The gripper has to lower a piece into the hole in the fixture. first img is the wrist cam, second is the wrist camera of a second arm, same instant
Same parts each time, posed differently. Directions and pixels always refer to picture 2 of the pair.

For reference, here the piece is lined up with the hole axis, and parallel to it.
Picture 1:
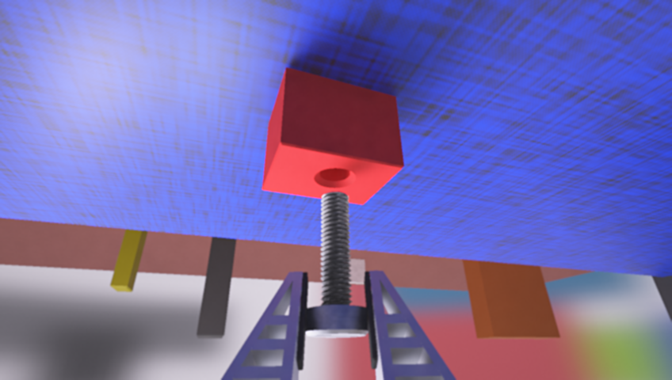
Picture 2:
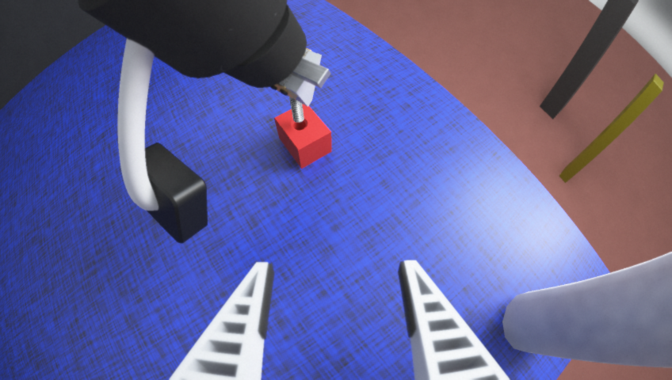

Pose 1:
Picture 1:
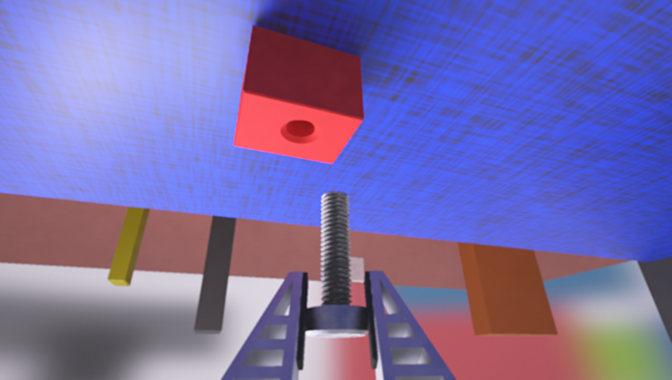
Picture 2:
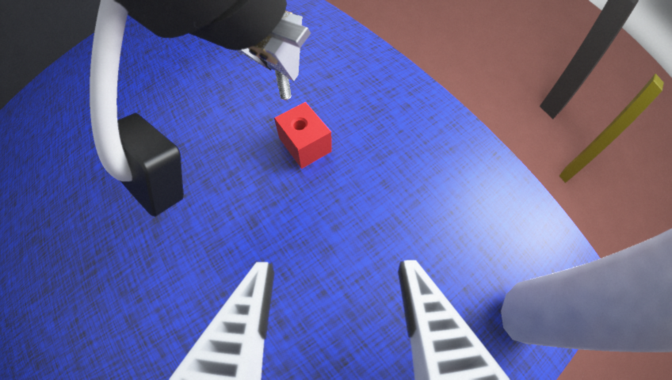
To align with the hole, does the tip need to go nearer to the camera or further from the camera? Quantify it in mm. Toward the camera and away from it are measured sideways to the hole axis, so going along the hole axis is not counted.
10.9 mm nearer
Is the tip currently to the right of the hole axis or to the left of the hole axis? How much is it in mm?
7.6 mm left
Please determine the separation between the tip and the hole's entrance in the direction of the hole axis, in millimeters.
27.0

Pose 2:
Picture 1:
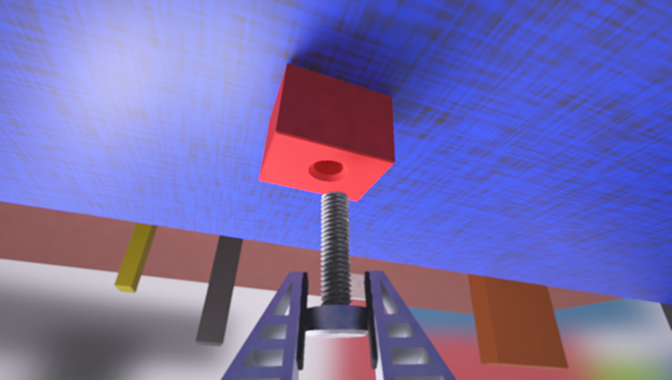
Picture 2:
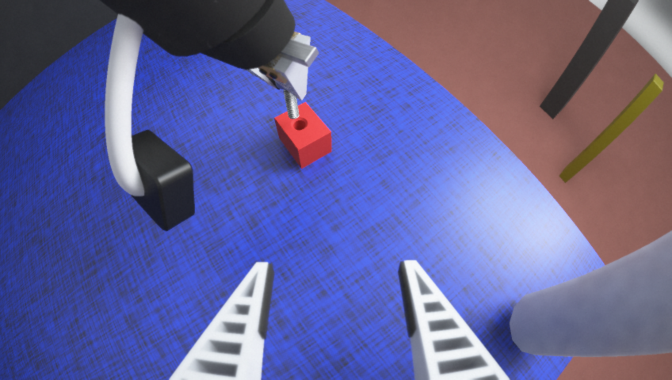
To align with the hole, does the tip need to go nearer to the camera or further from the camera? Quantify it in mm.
0.8 mm nearer
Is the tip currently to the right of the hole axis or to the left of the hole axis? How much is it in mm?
3.6 mm left
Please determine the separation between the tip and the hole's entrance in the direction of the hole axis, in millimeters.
11.8

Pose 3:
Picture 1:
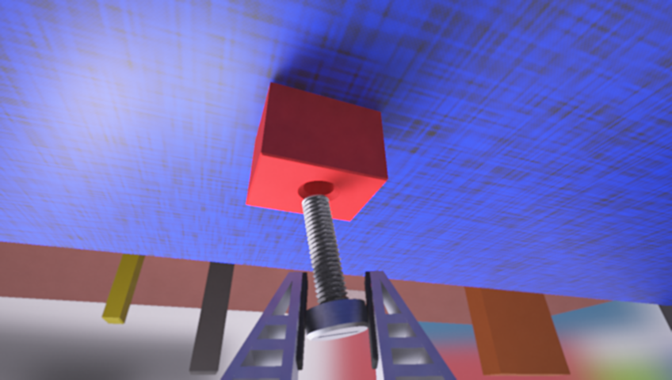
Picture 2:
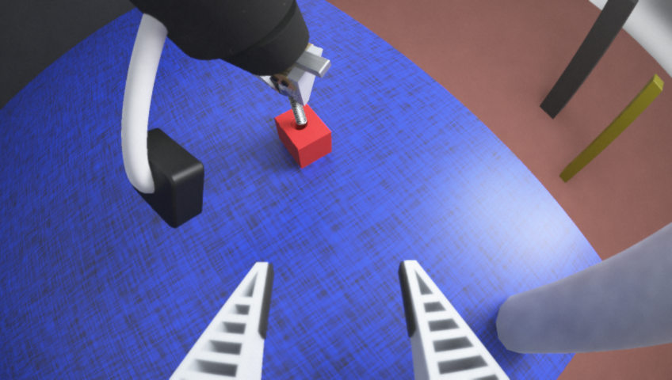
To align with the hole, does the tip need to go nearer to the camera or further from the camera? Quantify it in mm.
0.4 mm nearer
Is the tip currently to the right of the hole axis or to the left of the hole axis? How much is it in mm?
2.3 mm right
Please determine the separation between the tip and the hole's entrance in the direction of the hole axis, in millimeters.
2.5

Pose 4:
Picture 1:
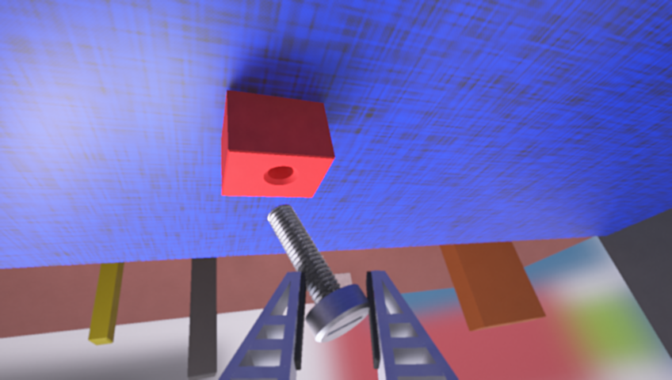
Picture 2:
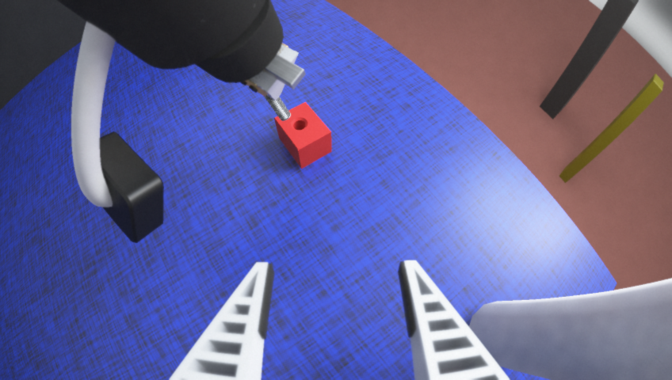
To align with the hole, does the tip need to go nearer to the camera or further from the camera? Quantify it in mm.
10.7 mm further
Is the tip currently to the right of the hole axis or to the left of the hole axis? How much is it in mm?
10.4 mm left
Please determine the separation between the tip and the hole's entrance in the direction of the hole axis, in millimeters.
25.3
